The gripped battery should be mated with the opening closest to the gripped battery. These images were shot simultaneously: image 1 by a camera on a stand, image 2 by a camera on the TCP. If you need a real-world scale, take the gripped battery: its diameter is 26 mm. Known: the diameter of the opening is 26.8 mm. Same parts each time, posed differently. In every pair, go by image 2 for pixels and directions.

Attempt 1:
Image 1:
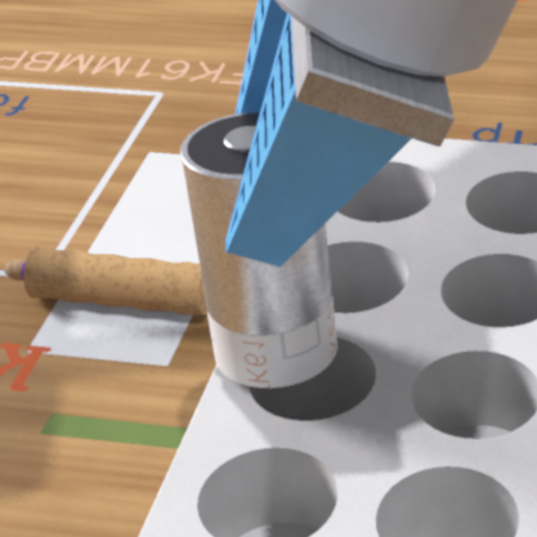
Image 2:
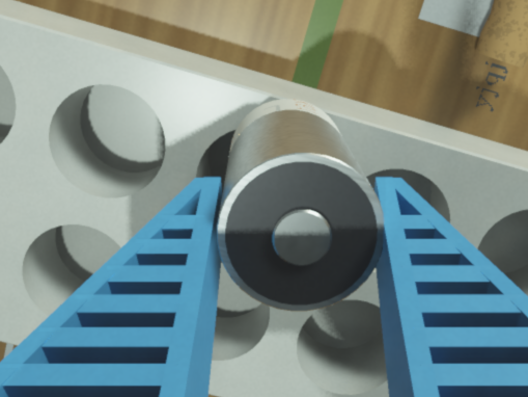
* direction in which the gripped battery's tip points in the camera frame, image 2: [-0.06, -0.26, 0.96]

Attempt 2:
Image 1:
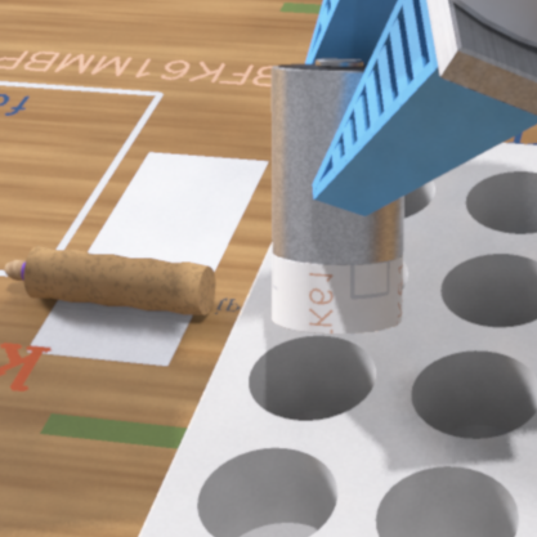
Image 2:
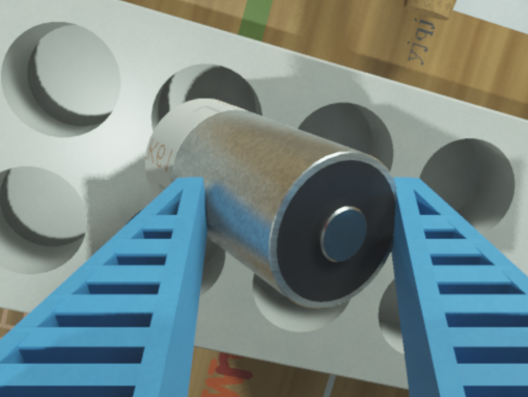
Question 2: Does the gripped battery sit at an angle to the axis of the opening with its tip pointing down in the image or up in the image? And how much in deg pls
up, 6°
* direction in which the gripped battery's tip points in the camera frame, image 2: [-0.56, -0.24, 0.79]

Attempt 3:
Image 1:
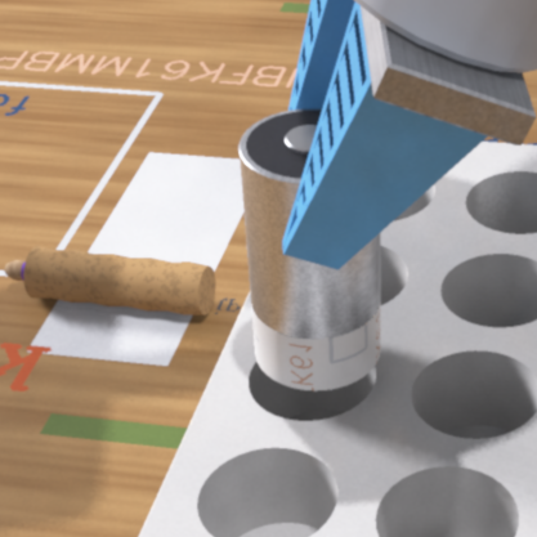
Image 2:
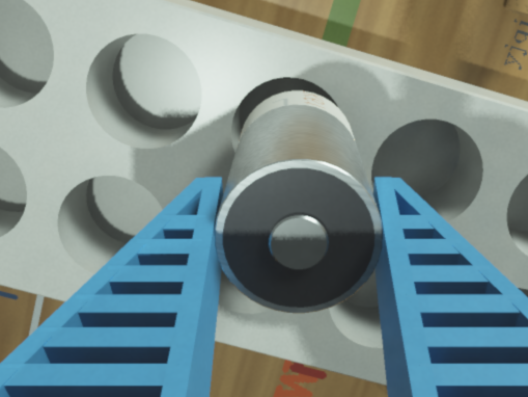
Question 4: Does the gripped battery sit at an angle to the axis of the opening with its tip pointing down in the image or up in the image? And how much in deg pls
up, 3°
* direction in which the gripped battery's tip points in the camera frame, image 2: [0.00, -0.31, 0.95]

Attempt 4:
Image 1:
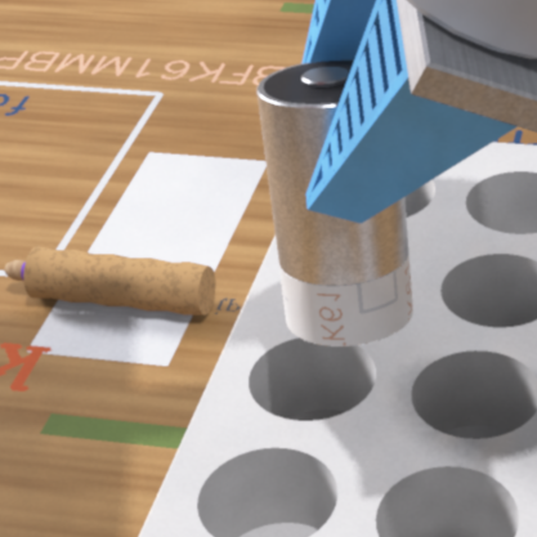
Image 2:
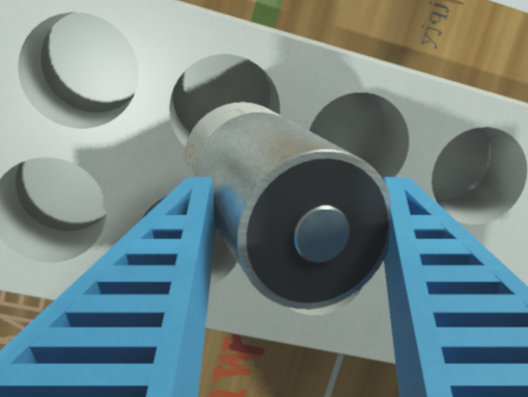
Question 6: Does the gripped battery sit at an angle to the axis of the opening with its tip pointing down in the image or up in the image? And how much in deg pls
0°
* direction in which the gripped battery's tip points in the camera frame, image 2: [-0.33, -0.23, 0.92]
